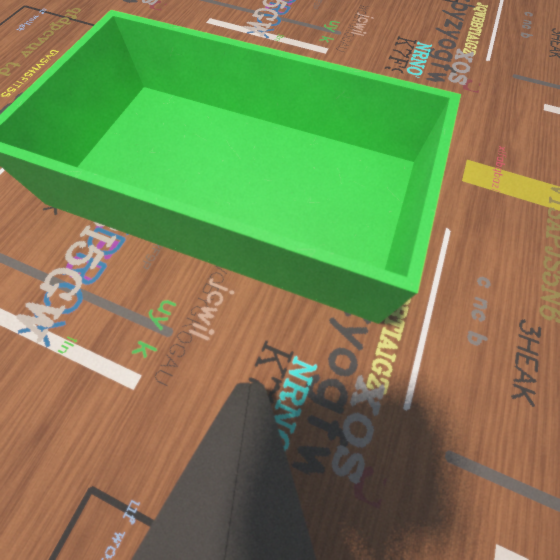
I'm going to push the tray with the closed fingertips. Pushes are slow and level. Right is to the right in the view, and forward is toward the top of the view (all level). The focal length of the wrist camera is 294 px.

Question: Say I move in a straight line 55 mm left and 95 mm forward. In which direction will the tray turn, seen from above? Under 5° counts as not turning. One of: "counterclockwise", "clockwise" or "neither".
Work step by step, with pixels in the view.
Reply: The push goes from [250, 386] to [139, 169].
In the view, it goes mostly up.
The center of mass is at [235, 164].
The push's line passes left of the center of mass.
Pushing up, left of the center of mass, turns it clockwise.
Answer: clockwise
